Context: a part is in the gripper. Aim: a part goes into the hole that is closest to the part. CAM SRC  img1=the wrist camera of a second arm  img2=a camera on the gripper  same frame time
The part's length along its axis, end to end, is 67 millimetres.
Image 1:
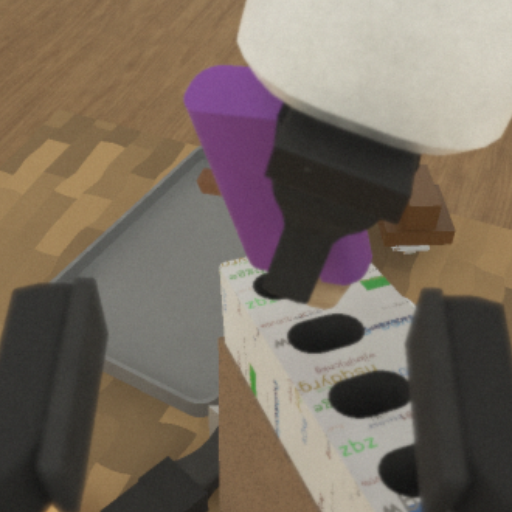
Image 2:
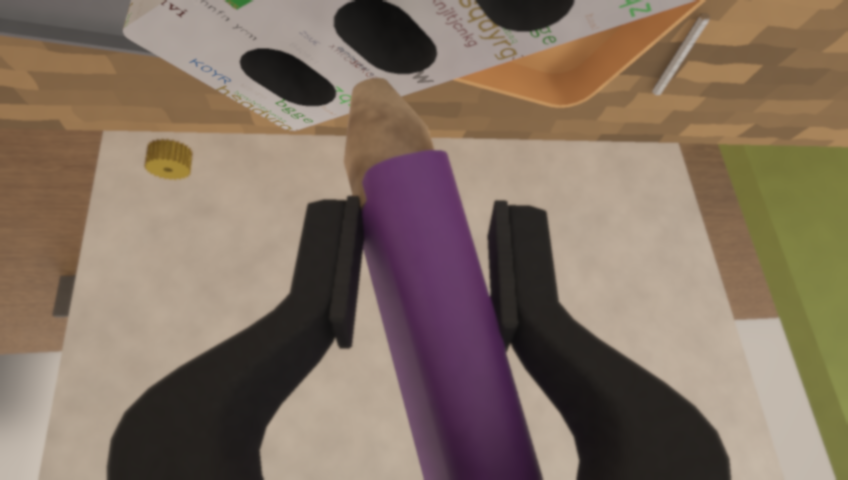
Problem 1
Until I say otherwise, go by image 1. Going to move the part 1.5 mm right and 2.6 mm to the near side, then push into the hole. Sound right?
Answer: Not yet. Tilt the part's back end 11° right and 18° to the far side, pivoting on its leading end. Twist it 47° counterclockwise, as seen from its back end. Then make that move, and push it straight in.
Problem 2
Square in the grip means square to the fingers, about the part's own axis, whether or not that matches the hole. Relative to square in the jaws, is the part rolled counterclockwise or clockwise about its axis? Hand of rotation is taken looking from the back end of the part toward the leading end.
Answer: clockwise
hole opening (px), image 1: (326, 333)
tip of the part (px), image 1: (321, 298)
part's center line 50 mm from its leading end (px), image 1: (278, 156)
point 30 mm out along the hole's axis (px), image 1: (329, 233)
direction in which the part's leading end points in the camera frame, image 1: [0.25, 0.52, 0.82]
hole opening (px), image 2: (387, 40)
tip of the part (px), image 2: (369, 91)
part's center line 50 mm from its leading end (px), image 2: (448, 376)
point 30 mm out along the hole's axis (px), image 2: (370, 199)
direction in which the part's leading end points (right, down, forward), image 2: [-0.27, -0.95, 0.14]
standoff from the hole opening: 9.3 mm
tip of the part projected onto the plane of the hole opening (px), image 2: (374, 46)
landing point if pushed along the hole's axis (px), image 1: (320, 326)
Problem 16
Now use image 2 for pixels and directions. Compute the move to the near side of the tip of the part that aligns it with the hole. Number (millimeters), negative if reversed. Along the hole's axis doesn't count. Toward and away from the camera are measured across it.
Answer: 2.2
